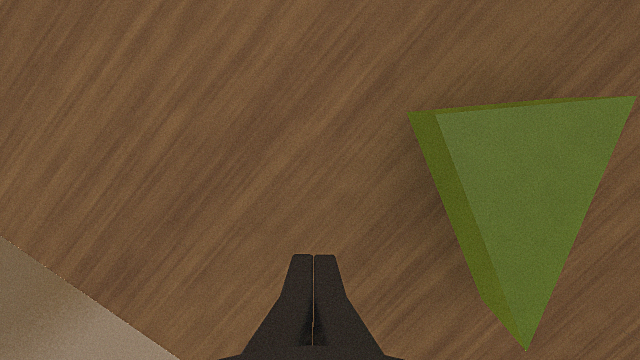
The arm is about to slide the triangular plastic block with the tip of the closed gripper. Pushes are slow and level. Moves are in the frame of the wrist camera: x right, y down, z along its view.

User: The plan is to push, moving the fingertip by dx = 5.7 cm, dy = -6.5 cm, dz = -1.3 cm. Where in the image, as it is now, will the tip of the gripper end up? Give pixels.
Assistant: (471, 111)

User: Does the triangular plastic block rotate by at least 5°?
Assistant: Yes.

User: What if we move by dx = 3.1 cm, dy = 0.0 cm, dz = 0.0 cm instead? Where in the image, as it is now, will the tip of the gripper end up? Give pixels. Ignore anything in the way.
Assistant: (390, 278)

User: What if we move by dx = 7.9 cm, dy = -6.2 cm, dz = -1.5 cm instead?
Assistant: (534, 116)

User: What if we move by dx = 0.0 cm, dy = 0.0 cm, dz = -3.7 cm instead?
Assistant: (311, 315)

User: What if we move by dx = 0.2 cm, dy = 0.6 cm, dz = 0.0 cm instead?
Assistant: (317, 296)

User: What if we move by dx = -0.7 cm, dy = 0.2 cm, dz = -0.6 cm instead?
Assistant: (293, 290)

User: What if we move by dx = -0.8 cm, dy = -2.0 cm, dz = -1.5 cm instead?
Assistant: (291, 234)
